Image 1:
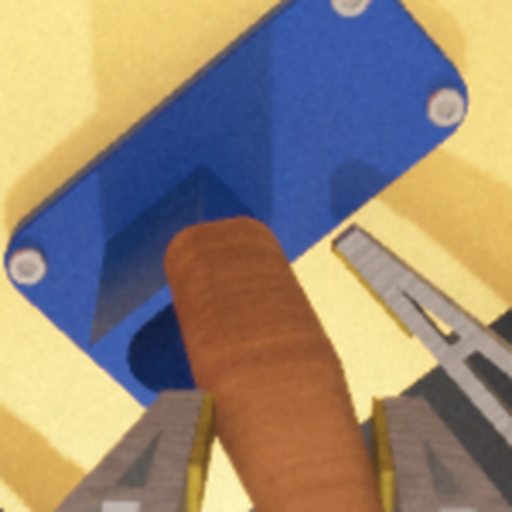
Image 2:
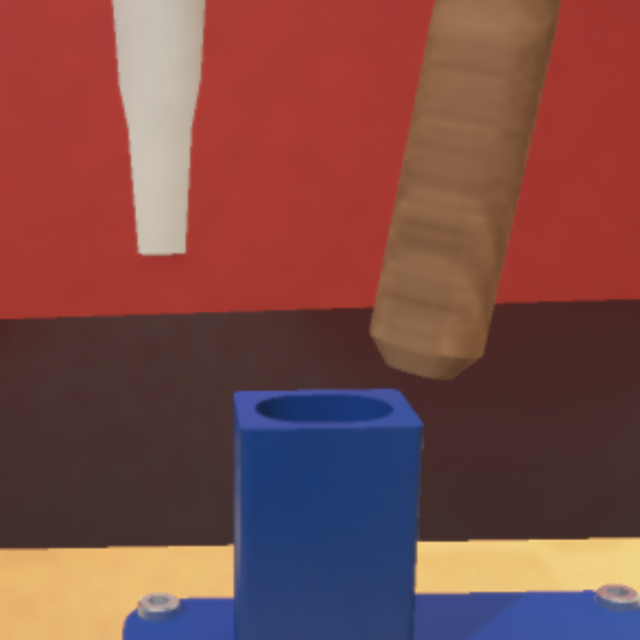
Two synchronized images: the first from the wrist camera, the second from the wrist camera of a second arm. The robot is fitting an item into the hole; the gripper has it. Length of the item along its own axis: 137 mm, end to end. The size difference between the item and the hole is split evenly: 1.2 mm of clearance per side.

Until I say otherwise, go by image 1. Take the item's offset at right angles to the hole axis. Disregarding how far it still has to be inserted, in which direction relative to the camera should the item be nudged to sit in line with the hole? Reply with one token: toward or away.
away
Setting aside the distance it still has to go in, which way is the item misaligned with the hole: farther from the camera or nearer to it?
Nearer
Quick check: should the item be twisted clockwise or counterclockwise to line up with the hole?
counterclockwise
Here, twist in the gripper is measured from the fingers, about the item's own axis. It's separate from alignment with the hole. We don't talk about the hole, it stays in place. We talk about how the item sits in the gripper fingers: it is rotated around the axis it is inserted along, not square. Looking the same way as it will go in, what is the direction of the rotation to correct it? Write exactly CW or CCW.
CW
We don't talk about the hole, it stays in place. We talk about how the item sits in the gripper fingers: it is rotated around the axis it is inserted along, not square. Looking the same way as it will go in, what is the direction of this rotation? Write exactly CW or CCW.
CCW
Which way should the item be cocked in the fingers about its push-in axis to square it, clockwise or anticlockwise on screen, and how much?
clockwise, 8°
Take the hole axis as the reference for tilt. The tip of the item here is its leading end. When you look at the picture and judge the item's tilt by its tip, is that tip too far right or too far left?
The tip is too far left.
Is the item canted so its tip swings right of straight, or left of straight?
Left
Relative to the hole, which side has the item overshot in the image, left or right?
Right
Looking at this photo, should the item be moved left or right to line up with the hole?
It should be moved left.
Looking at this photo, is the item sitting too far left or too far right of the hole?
It's sitting too far right.
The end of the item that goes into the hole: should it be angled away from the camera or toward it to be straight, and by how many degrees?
Toward the camera, 6°
